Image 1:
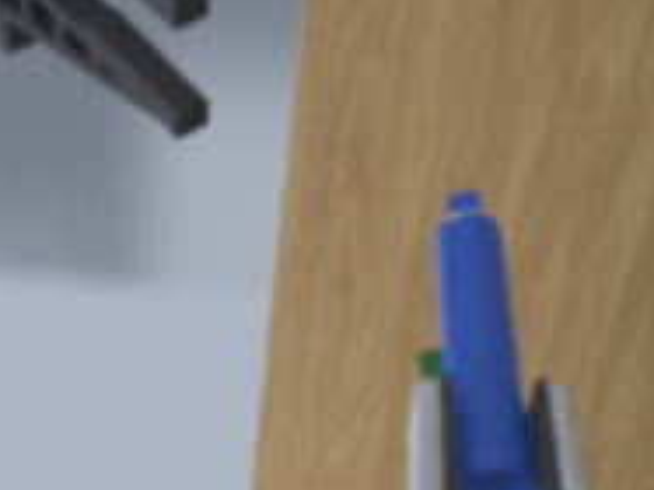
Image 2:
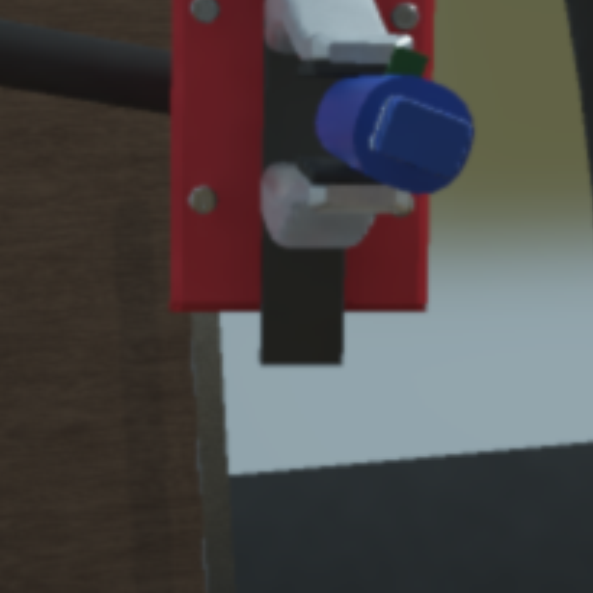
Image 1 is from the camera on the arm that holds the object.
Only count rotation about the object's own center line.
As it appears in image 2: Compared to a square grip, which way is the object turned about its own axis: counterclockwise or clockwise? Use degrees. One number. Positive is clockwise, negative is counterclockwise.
19

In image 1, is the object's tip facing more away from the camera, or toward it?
Away

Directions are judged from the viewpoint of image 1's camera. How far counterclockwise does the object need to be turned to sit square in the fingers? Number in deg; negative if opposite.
-19

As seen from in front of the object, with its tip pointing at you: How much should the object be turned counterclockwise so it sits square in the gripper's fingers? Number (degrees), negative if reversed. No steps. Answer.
19
